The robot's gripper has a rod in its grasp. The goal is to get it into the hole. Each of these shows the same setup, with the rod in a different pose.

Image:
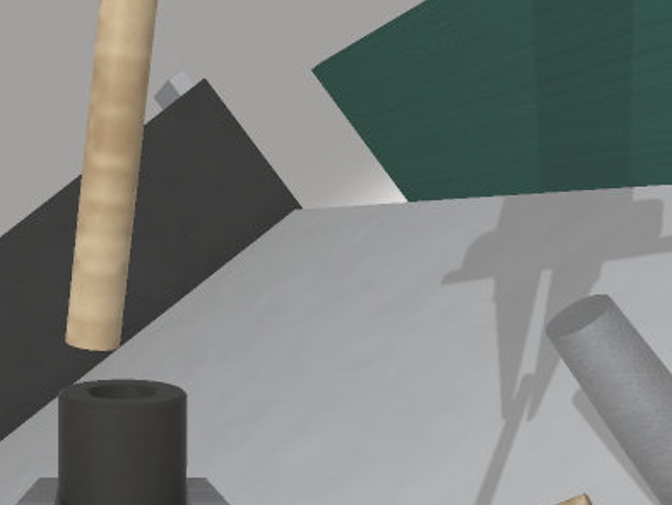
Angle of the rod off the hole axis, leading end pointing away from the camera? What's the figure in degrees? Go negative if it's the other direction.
5
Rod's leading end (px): [92, 343]
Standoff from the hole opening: 5 mm

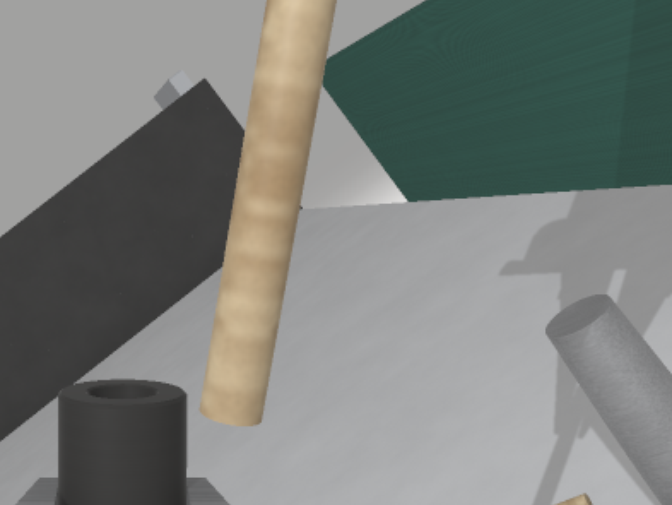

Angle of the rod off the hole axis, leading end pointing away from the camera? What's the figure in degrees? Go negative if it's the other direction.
6
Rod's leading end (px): [230, 414]
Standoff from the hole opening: 1 mm

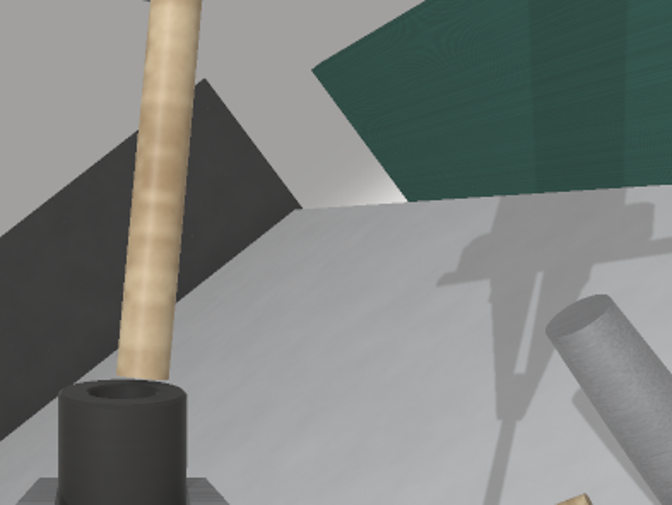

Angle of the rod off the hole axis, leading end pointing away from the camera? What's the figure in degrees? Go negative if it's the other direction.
-9
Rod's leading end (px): [142, 377]
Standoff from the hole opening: 1 mm

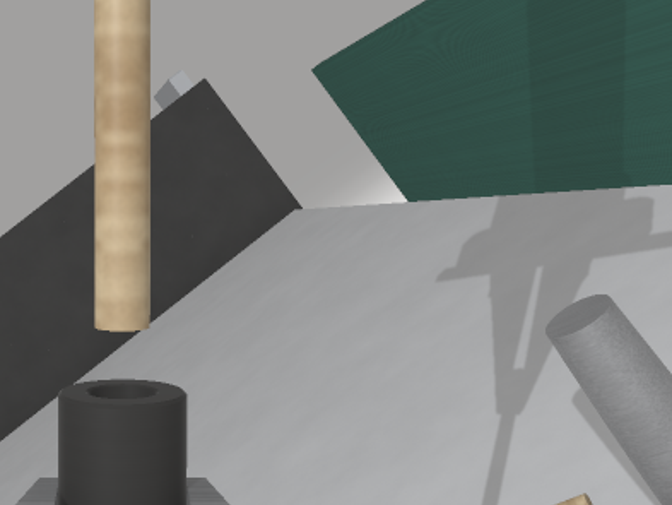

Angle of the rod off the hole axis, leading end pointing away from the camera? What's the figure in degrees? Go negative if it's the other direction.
0
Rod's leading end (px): [122, 327]
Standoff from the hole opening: 7 mm

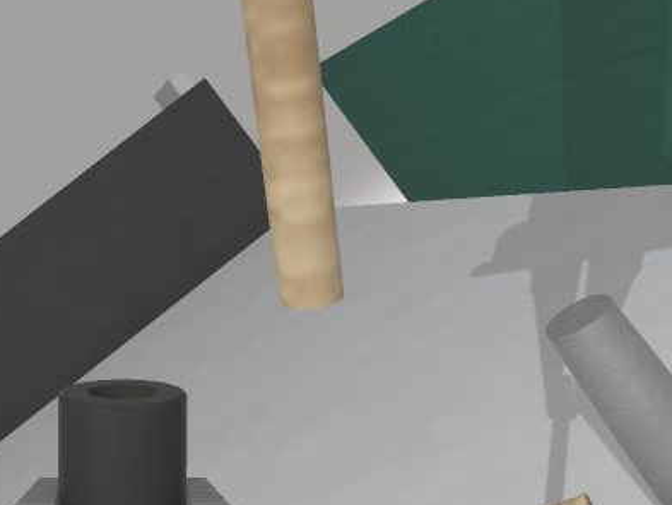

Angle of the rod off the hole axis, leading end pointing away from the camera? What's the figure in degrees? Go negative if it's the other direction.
15
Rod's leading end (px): [311, 297]
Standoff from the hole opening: 13 mm

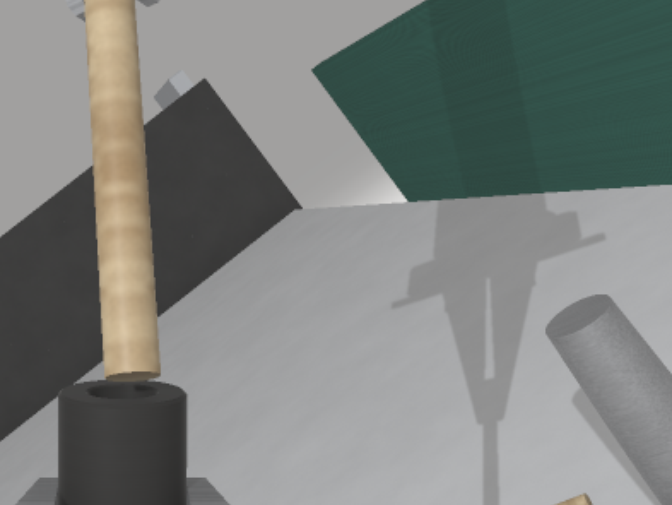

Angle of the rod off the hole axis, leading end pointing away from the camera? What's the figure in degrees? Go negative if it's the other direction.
-21
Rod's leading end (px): [132, 376]
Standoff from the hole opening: 2 mm

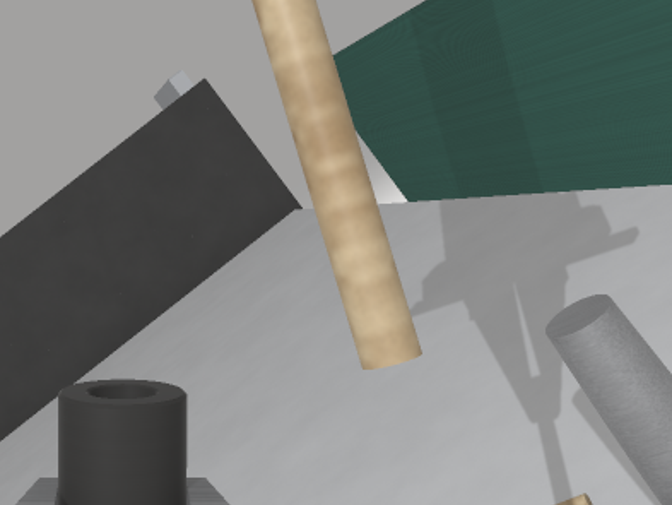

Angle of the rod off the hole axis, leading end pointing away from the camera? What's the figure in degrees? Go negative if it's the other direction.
-4
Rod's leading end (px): [392, 361]
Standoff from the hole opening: 5 mm

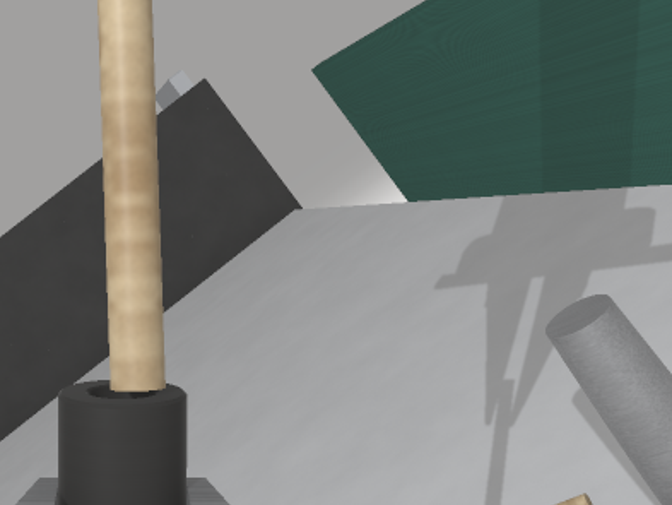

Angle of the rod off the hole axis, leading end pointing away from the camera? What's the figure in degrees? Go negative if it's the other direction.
-6
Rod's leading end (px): [138, 388]
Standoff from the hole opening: 1 mm
